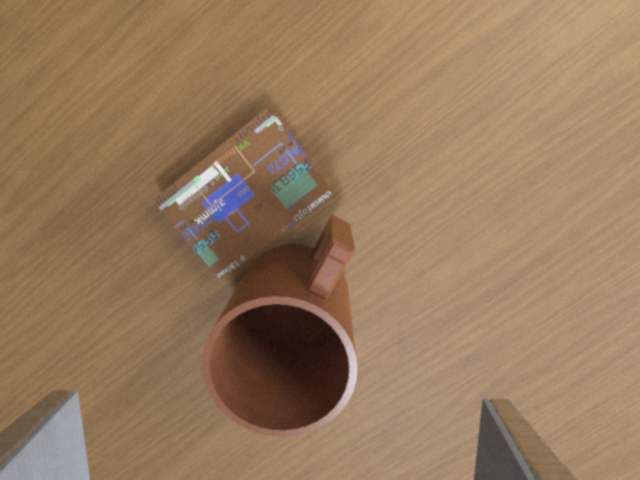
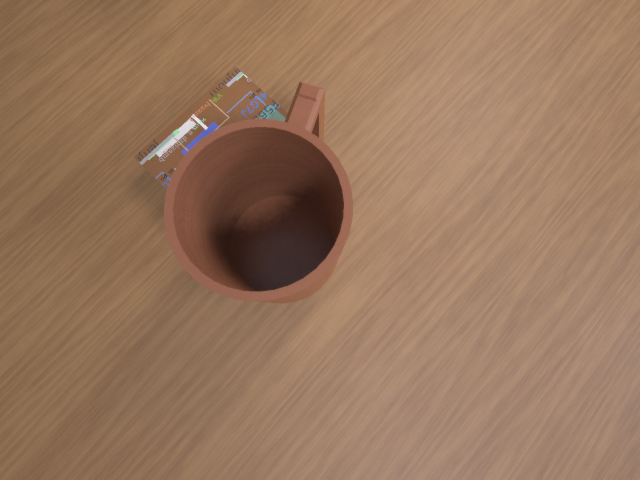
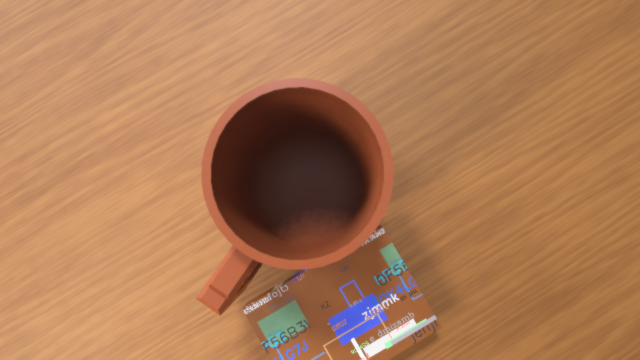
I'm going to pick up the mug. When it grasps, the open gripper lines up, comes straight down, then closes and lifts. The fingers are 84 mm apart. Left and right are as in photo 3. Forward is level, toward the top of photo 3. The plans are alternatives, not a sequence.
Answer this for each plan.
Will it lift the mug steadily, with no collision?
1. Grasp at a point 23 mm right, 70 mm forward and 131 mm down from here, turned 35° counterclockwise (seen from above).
No
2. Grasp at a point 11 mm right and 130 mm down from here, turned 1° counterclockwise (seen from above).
Yes
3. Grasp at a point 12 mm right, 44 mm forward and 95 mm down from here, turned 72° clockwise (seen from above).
No
